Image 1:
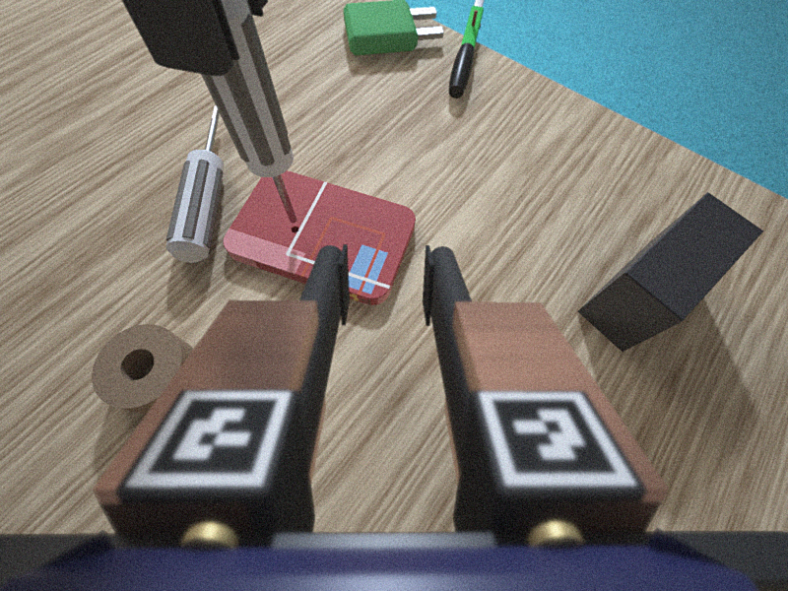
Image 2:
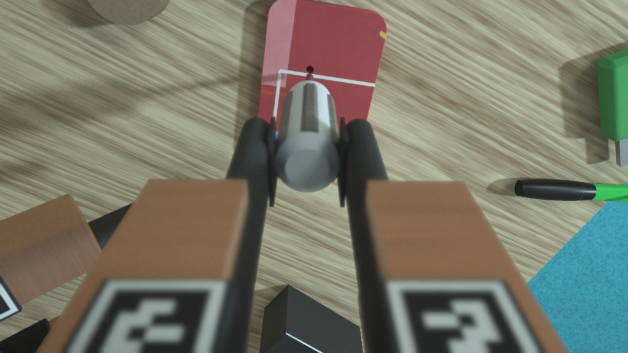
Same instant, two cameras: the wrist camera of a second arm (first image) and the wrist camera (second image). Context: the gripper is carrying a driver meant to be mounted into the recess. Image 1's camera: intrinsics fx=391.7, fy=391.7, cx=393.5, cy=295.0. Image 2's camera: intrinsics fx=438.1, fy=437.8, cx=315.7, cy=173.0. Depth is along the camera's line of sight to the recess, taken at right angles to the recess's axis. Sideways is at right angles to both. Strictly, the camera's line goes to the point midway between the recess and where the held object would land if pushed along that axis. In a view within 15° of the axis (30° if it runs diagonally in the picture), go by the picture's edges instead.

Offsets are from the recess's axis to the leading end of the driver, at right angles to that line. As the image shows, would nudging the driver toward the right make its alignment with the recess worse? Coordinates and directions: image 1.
Yes
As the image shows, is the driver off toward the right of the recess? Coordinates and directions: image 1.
Yes
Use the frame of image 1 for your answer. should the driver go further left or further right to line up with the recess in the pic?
further left
